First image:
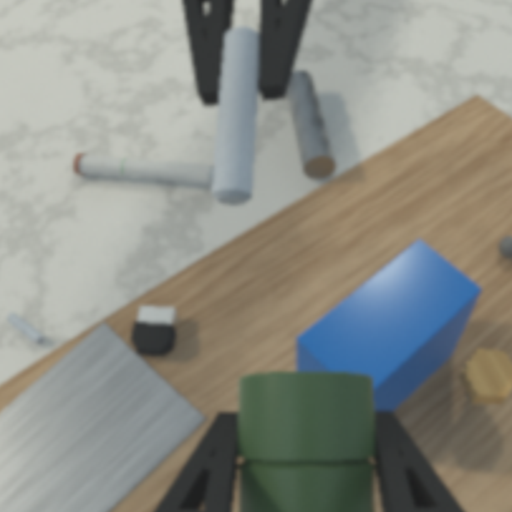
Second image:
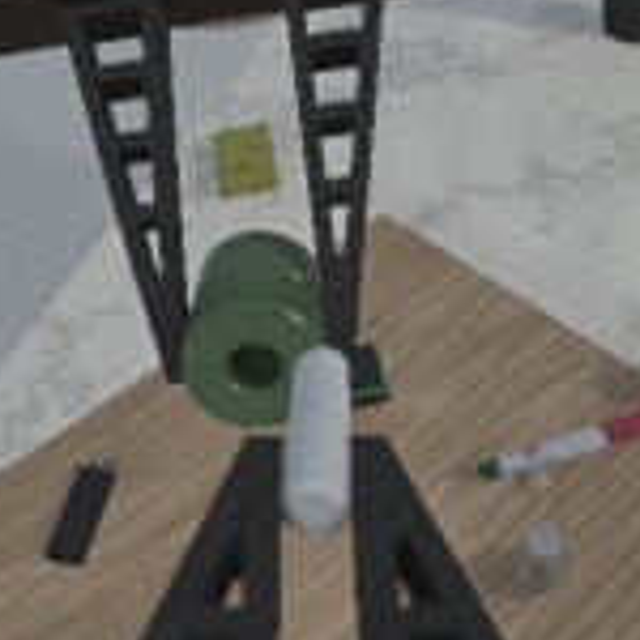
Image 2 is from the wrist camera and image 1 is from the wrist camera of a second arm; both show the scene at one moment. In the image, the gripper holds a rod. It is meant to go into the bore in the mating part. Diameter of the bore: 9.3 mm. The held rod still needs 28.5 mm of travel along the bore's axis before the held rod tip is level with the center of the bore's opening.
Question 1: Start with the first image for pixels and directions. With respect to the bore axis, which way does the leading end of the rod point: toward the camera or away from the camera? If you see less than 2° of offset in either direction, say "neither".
Away
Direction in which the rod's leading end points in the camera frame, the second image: [0.03, -0.25, 0.97]
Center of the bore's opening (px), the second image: (254, 369)
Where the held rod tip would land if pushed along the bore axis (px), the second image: (318, 275)
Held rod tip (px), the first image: (231, 201)

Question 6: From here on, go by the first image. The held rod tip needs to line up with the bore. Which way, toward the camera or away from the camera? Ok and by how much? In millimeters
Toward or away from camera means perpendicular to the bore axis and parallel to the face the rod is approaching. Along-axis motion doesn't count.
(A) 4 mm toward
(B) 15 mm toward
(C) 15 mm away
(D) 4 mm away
C

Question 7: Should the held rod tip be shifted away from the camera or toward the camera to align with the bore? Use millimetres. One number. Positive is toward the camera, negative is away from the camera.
-15
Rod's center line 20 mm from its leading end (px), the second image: (318, 443)
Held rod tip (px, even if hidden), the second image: (322, 368)

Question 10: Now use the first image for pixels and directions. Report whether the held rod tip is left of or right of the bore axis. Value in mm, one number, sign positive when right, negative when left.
-14

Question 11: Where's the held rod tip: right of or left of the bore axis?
Left
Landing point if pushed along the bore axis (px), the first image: (226, 367)
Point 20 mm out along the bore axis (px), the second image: (248, 438)
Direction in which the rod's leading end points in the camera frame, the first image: [-0.03, 0.98, -0.21]
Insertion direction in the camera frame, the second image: [-0.01, -0.34, 0.94]
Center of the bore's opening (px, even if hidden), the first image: (306, 378)
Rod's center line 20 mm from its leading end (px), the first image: (238, 97)

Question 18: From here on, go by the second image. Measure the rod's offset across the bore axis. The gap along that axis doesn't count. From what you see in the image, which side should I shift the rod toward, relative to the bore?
The left

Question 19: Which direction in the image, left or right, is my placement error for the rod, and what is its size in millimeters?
Right, 10 mm
